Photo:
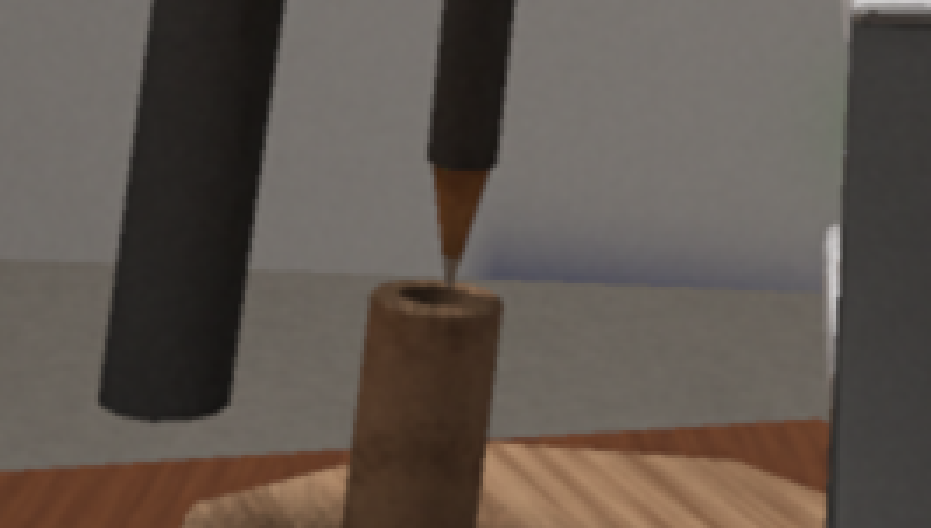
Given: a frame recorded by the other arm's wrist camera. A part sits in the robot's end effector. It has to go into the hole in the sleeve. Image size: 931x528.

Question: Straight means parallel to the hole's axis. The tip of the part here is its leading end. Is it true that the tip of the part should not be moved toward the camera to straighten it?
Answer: No

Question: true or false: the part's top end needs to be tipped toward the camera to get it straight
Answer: false

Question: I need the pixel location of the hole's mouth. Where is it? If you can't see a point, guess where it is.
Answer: [438, 295]

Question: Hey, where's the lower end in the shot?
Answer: [449, 285]

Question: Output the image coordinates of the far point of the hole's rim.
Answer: [439, 285]

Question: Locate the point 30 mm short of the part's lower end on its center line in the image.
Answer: [473, 55]

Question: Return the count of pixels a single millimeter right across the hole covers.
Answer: 7.9

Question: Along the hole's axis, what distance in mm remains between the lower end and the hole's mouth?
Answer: 1.4 mm

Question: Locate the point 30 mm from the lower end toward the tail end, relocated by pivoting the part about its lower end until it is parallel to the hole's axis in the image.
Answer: [477, 50]

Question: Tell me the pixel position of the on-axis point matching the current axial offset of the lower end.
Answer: [439, 284]
